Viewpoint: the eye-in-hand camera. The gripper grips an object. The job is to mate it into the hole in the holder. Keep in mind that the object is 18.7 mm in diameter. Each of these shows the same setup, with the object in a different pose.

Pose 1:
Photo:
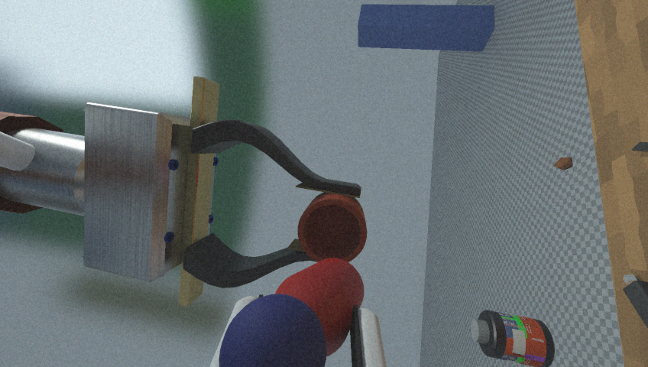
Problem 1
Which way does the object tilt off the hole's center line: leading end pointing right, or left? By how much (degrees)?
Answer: Right, 11.8°
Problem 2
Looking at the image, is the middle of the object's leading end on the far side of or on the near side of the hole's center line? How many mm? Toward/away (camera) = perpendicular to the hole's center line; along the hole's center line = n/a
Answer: Far side, 7.8 mm
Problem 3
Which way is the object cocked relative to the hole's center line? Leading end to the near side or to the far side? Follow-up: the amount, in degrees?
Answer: Far side, 14.0°

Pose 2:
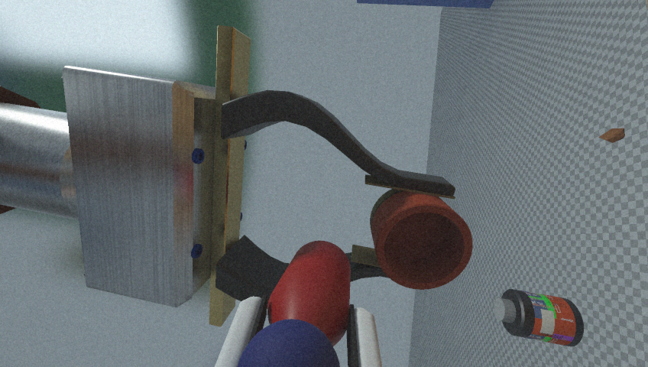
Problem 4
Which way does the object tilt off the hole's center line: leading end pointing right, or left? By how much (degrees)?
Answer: 0.0°
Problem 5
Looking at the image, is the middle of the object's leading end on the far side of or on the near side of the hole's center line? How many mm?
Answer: Far side, 1.1 mm
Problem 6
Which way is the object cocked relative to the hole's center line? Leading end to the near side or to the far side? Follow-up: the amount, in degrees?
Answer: Far side, 9.2°

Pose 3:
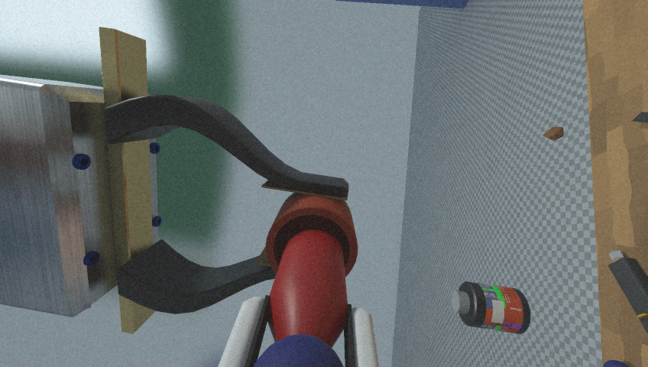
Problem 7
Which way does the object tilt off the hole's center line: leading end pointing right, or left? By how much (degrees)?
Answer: Right, 0.1°
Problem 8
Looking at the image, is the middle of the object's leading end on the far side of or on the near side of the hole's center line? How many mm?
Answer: Far side, 1.8 mm
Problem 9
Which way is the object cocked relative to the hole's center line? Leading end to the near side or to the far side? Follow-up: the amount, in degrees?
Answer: Near side, 0.1°

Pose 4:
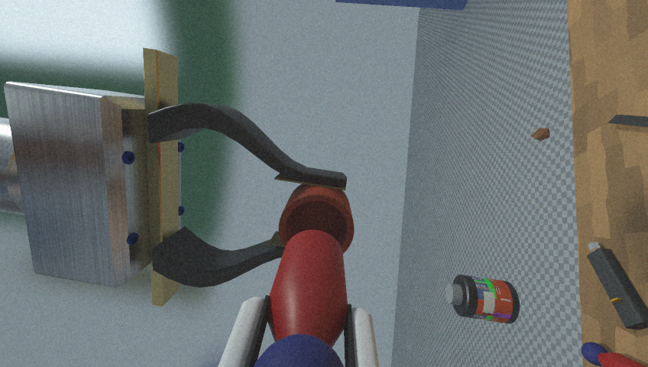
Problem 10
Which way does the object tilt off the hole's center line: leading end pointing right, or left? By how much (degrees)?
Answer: 0.0°
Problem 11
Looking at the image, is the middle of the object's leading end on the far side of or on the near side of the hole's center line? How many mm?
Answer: 0.0 mm
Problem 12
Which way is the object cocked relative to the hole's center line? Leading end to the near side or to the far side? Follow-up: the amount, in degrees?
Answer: 0.0°
